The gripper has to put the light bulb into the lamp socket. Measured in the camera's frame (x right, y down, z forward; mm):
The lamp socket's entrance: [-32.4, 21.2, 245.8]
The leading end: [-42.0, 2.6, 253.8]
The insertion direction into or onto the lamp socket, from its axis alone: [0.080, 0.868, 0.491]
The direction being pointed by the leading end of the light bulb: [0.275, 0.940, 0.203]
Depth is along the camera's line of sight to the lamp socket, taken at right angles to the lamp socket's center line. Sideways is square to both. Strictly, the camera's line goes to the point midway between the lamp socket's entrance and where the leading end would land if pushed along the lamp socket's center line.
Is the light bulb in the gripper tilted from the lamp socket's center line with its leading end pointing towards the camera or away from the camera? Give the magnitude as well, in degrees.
Towards, 19°
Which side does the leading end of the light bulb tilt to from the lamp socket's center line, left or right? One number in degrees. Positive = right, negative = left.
8
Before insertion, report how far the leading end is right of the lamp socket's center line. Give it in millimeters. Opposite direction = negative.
-4.9
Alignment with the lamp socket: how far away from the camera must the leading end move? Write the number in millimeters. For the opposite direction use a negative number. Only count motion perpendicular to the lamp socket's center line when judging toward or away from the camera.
-17.6
